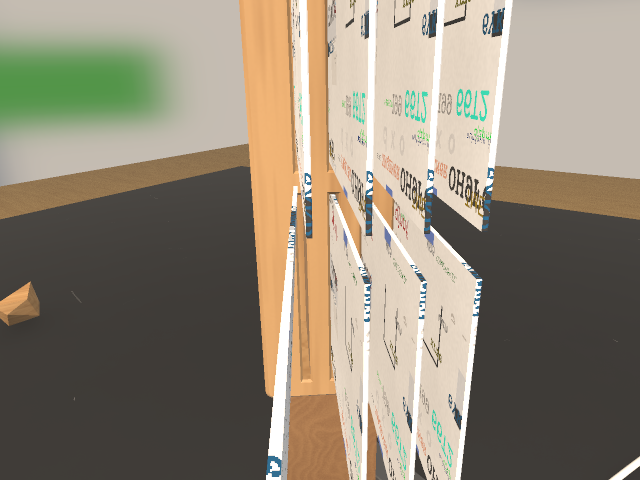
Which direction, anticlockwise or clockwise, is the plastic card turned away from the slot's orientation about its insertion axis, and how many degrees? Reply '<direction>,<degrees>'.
clockwise,3.8
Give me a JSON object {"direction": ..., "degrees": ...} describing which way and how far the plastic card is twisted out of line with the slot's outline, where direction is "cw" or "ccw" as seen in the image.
{"direction": "cw", "degrees": 3.8}
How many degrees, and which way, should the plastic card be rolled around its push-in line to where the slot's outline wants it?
3.8° counterclockwise.
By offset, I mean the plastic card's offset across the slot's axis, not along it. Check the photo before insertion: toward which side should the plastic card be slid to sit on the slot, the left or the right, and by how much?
The right, 3 mm
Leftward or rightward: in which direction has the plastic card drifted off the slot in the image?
Leftward
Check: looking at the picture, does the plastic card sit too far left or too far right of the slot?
Too far left
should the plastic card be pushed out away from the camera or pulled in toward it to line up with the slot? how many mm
pushed out away from the camera, 5 mm
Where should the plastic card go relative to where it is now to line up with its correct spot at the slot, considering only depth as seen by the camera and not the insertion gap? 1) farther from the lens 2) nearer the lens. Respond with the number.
1
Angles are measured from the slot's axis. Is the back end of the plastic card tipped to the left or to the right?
left
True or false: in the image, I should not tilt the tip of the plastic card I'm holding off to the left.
False
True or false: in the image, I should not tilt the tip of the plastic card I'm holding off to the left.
False
